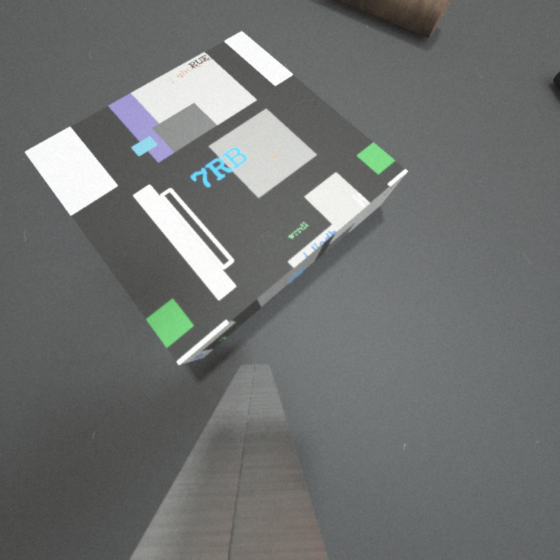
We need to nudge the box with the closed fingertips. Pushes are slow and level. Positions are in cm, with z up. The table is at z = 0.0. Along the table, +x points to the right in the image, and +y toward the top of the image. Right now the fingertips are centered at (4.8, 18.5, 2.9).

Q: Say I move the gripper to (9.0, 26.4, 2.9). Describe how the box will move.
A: It slides, and turns counterclockwise by about 10° (seen from above).
